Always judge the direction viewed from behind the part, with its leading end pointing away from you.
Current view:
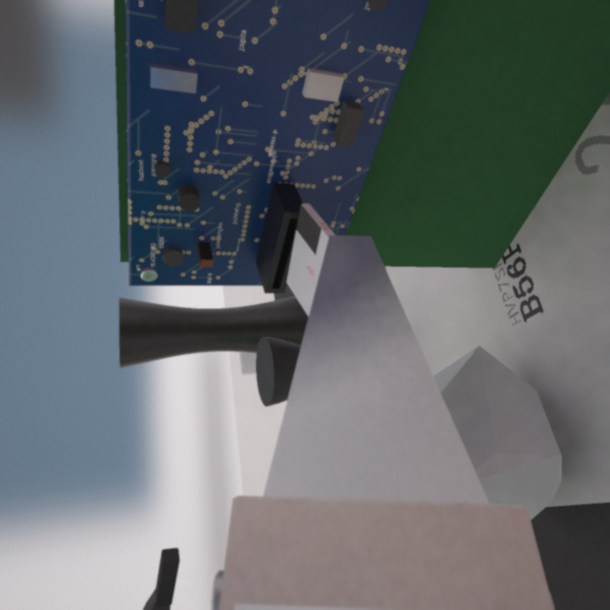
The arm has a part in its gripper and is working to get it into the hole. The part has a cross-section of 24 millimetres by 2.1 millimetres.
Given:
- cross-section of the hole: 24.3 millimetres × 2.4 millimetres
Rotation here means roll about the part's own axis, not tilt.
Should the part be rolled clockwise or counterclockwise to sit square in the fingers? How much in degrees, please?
13° counterclockwise
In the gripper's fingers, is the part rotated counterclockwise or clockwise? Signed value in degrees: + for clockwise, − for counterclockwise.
13
